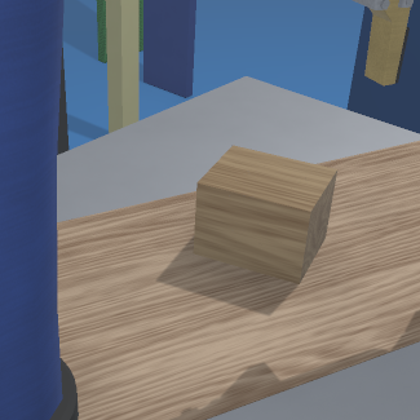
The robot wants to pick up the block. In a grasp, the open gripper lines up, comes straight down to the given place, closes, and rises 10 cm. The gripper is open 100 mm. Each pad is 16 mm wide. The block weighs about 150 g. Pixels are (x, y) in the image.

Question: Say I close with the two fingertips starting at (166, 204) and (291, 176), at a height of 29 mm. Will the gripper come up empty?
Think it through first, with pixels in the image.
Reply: Way in: clear.
The fingers overlap it by 25 mm from their tips.
They meet a corner or a slope.
That's too steep for friction to hold.
Answer: Yes
